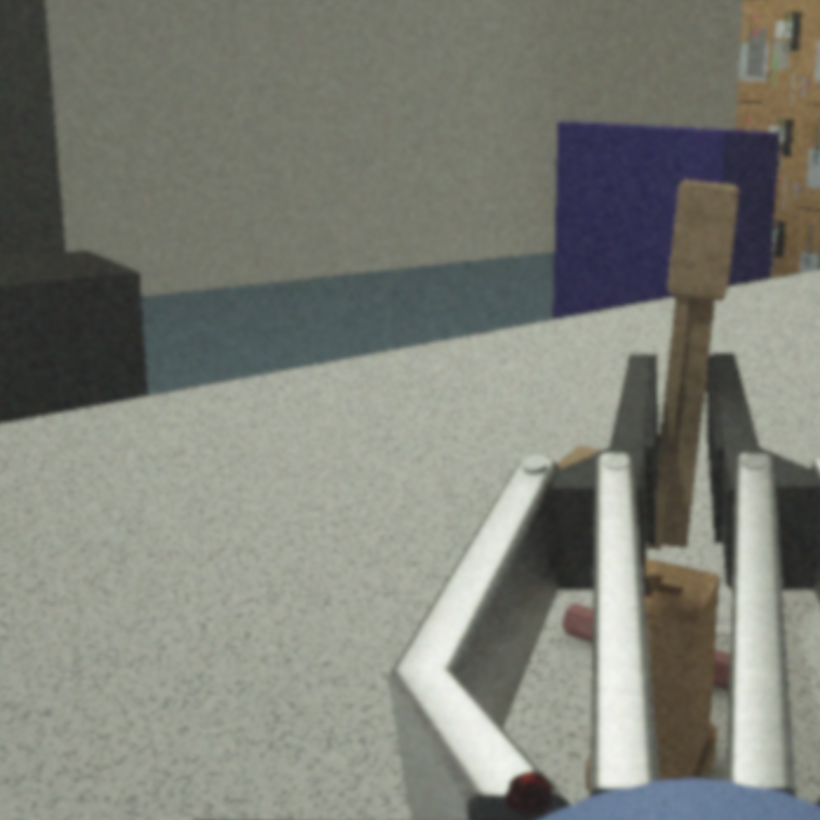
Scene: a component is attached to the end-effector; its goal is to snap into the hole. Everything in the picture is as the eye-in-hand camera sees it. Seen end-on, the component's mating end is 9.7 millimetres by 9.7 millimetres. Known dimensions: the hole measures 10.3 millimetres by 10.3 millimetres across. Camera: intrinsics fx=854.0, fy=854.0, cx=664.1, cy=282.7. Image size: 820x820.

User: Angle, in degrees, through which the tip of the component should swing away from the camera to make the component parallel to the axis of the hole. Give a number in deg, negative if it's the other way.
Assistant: 8

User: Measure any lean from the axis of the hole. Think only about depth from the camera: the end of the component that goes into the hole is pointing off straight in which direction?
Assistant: Toward the camera

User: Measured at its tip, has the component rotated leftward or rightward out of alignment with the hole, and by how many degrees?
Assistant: Leftward, 3°

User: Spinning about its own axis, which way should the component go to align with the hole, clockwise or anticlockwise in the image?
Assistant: It should go clockwise.

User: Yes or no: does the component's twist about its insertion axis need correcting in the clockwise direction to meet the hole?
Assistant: Yes

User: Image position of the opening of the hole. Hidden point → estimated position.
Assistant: [662, 587]

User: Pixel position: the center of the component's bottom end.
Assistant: [667, 544]

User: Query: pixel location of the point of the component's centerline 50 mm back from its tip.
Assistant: [690, 342]

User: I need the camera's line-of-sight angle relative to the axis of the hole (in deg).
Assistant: 60 deg

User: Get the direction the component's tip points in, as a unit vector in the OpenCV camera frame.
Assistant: [-0.11, 0.99, 0.05]

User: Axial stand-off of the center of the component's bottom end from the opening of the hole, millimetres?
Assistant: 11.9 mm

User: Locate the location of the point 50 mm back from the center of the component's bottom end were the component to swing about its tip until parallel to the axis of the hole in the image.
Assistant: [678, 346]

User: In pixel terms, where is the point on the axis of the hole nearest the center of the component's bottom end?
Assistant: [664, 542]

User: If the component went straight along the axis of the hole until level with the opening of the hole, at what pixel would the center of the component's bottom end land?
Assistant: [665, 589]

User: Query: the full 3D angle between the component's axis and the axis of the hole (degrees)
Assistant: 8 deg
